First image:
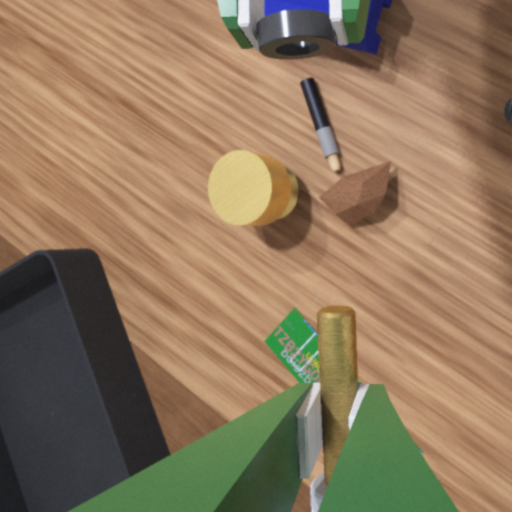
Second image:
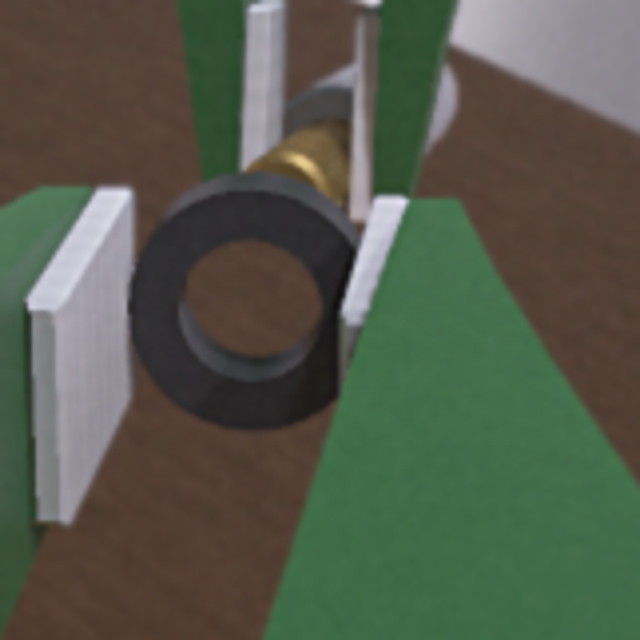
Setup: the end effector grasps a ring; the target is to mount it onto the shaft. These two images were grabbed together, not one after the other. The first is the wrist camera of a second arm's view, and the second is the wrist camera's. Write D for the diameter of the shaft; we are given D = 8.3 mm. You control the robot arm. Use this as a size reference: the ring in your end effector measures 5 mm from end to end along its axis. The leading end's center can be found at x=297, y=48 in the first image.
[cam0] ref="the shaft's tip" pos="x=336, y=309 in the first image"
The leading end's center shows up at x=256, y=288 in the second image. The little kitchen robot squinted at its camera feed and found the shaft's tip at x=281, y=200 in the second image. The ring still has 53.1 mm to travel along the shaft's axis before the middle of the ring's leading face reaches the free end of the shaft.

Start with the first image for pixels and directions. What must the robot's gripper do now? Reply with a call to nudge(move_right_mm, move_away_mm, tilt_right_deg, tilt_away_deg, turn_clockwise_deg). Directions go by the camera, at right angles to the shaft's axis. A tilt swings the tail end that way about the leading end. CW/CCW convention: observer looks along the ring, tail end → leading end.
nudge(5.5, -0.3, 3, -8, 0)
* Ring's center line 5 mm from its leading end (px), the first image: x=295, y=23
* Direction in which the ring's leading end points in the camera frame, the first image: [0.10, 0.99, 0.04]
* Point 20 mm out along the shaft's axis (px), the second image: x=247, y=228
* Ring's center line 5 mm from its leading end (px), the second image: x=250, y=311
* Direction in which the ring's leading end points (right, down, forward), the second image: [0.08, -0.08, 0.99]
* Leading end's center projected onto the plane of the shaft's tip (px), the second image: x=343, y=196
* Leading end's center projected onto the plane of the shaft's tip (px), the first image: x=310, y=310
